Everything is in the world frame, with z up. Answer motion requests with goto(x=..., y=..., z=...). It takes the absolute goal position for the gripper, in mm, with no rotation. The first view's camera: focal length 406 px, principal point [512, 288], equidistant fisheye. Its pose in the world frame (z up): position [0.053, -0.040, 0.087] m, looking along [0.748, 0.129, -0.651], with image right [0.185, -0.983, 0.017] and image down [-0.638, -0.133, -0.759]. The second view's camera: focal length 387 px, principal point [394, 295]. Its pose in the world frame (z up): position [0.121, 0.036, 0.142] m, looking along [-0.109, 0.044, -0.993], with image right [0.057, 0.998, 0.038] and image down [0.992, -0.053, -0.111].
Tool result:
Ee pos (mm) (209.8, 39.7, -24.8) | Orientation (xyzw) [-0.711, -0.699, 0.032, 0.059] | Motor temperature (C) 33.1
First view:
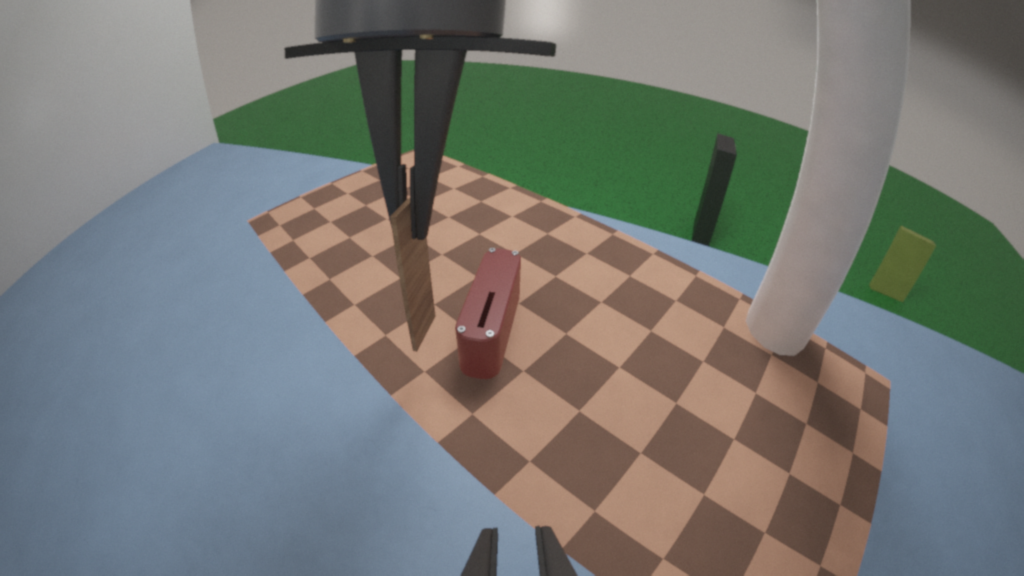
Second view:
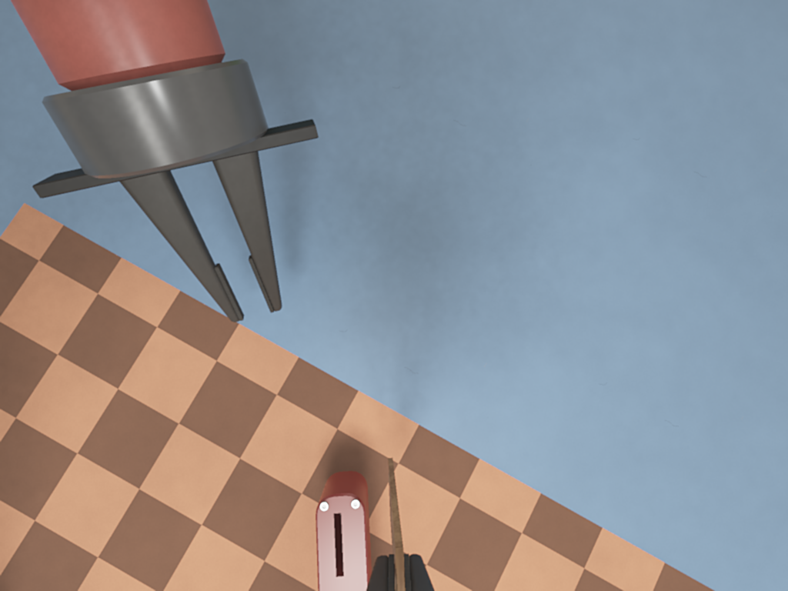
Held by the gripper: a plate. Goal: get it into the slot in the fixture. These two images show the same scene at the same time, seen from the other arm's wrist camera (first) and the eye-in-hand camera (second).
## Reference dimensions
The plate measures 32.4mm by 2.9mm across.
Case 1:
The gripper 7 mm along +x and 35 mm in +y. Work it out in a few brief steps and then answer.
Now at (209.8, 39.7, -24.8)
Move by (7.0, 35.0, 0.0)
x: 209.8 + 7.0 = 216.8
y: 39.7 + 35.0 = 74.7
z: -24.8 + 0.0 = -24.8
Answer: goto(x=216.8, y=74.7, z=-24.8)
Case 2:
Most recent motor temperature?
33.1 C
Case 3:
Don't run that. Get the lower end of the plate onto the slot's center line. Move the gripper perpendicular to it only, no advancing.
goto(x=239.7, y=8.1, z=-24.8)
